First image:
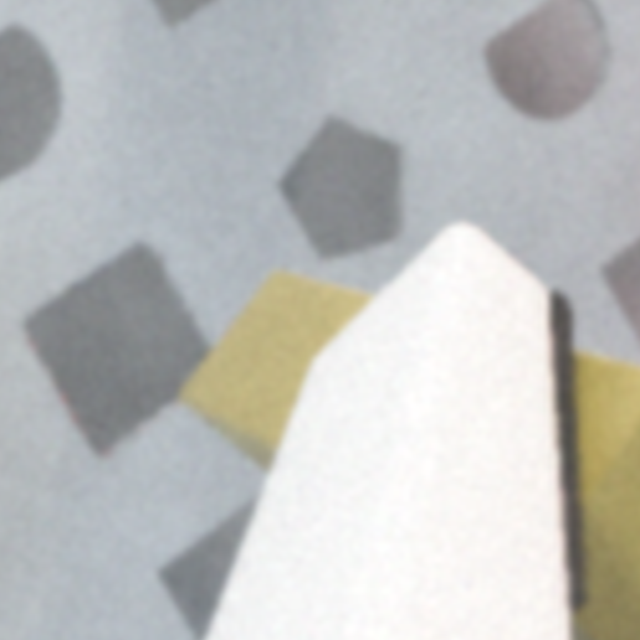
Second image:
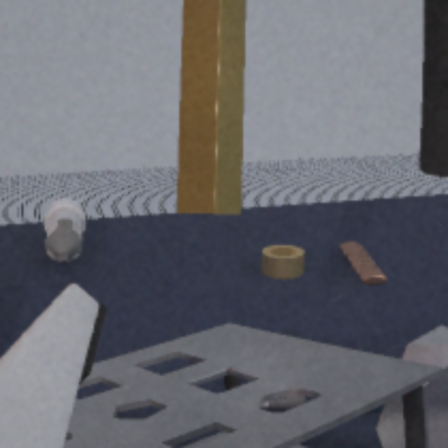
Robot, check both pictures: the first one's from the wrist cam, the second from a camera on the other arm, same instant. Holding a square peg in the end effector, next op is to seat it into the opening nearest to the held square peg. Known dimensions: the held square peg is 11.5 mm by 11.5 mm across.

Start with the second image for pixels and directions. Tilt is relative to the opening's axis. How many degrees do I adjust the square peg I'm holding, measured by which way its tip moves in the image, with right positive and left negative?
8.3°
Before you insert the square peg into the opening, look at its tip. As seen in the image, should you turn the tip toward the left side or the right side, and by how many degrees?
The right side, 8.3 degrees
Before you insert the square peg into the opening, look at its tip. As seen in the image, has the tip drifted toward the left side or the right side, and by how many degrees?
The left side, 8.3 degrees
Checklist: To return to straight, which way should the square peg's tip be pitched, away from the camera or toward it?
The tip should be pitched 6.5° away from the camera.
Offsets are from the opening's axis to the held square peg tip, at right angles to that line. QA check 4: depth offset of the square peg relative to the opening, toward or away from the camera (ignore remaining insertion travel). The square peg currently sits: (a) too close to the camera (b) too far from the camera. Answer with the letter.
b
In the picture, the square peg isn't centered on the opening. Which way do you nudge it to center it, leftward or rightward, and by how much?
Leftward, 2 mm
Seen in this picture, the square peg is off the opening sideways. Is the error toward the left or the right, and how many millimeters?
Toward the right, 2 mm
